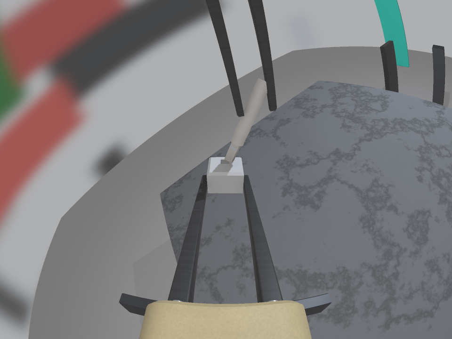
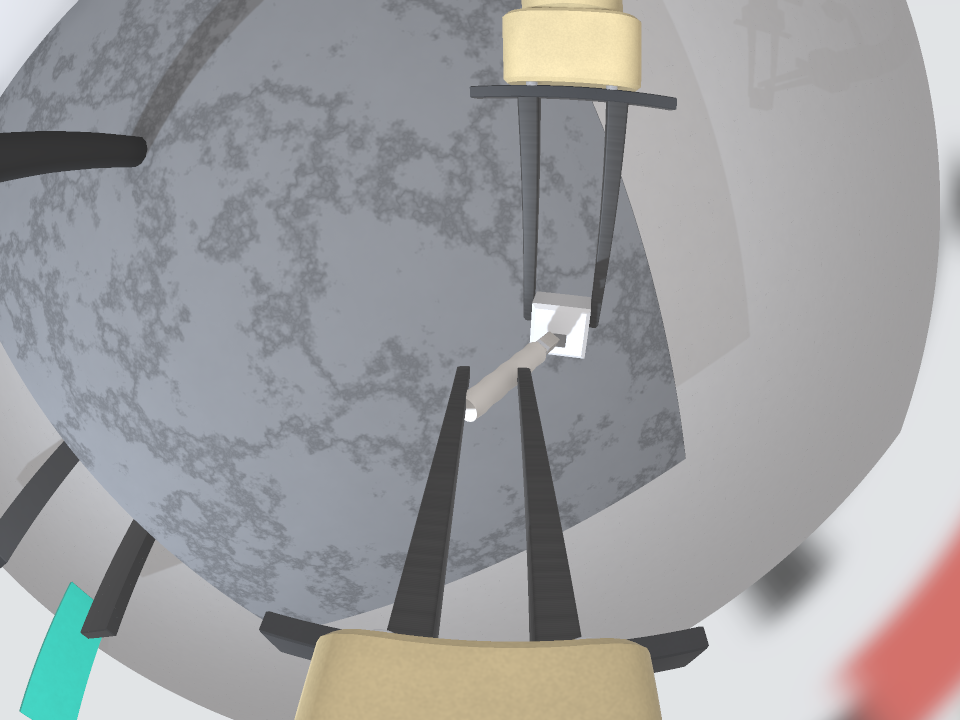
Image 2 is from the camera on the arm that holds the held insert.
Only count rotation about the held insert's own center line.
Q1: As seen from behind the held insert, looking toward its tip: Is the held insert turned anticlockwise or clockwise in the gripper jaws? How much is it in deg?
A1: clockwise, 25°
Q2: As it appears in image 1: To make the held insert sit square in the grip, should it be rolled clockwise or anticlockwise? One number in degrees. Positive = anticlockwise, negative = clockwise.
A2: 25
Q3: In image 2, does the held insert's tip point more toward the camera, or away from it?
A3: away
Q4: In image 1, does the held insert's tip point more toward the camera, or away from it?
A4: away
